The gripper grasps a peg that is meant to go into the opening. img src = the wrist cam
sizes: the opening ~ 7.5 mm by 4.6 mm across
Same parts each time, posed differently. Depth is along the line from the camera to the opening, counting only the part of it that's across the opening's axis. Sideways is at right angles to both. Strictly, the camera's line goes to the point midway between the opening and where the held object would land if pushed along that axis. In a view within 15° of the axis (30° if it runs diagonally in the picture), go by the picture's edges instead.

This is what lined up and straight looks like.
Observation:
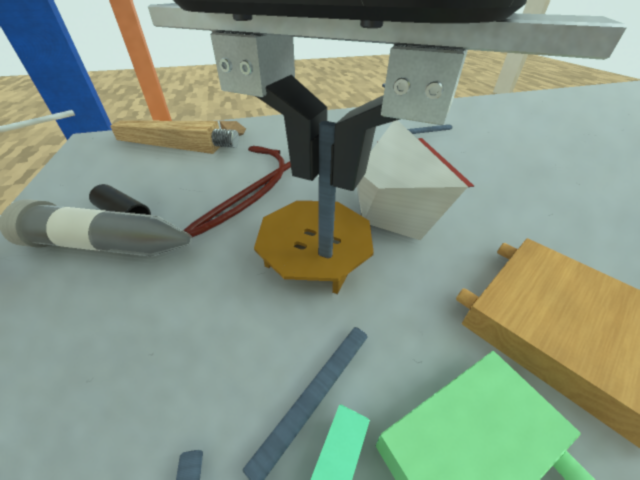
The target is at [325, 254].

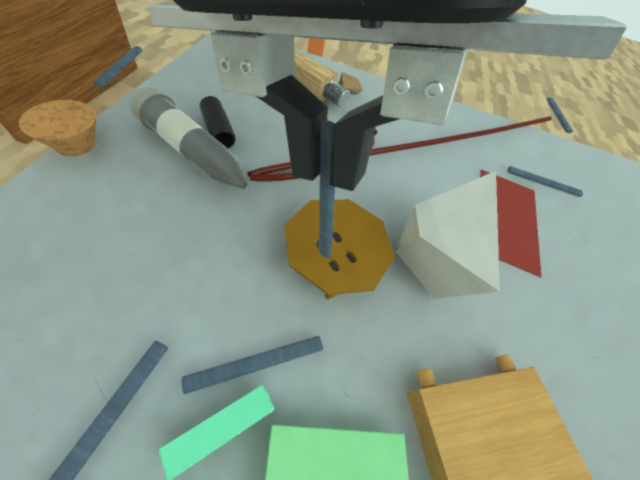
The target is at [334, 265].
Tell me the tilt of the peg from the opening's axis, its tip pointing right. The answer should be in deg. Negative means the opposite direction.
+14

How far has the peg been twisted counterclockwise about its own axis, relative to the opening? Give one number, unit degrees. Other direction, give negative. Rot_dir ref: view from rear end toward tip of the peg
+4

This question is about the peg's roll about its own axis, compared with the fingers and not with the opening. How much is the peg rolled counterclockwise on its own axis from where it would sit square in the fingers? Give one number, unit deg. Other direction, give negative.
-28

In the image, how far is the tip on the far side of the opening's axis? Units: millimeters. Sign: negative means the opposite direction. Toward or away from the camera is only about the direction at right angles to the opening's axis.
-3.1
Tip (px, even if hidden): [325, 253]

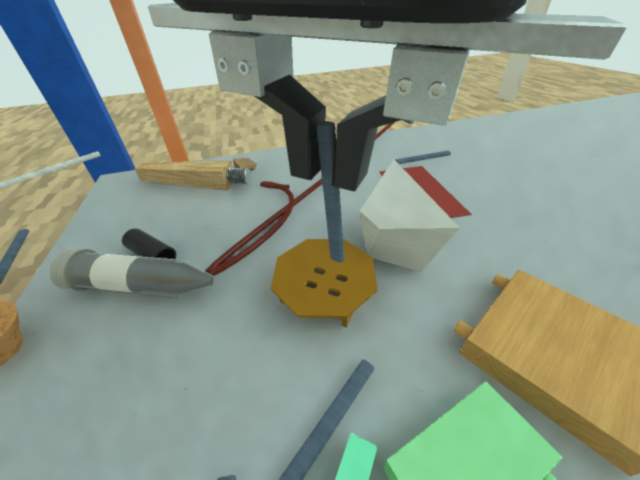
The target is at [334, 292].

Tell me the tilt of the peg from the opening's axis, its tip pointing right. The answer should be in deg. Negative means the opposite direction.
+4

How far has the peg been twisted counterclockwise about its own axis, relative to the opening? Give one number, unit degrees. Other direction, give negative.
-12

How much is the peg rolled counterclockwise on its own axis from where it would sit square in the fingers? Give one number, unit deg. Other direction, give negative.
-12

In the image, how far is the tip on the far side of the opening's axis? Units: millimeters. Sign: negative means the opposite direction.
-3.0
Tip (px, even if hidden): [337, 258]

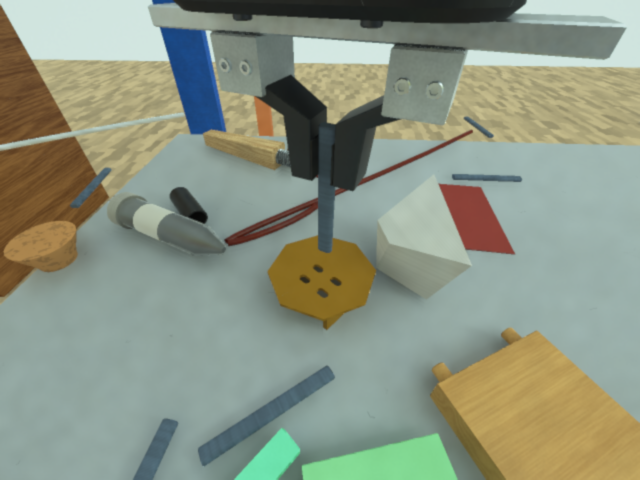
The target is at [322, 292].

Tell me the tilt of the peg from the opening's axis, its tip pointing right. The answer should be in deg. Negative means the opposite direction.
0

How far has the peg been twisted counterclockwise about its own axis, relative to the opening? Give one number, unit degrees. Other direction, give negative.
+19

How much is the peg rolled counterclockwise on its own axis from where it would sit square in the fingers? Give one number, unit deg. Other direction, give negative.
0

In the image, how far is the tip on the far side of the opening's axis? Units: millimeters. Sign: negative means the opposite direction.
+4.5
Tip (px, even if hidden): [324, 249]

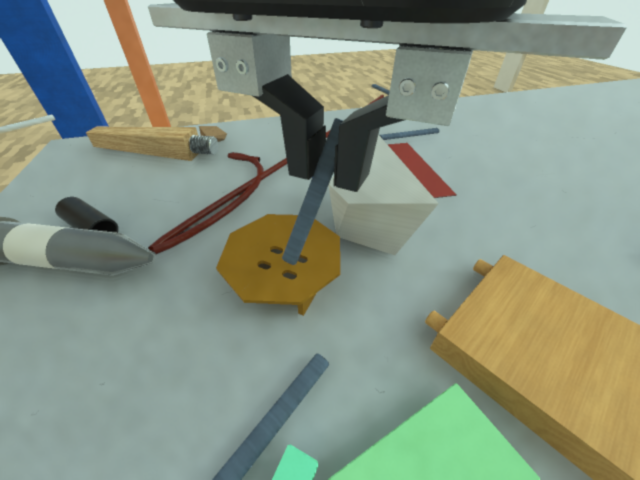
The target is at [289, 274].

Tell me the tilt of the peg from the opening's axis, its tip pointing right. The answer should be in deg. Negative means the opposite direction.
-23

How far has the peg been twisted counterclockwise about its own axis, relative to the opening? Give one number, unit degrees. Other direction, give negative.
+6

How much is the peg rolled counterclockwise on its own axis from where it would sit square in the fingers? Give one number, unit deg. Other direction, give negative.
+8

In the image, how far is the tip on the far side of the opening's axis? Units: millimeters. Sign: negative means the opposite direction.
+1.6
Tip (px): [289, 261]
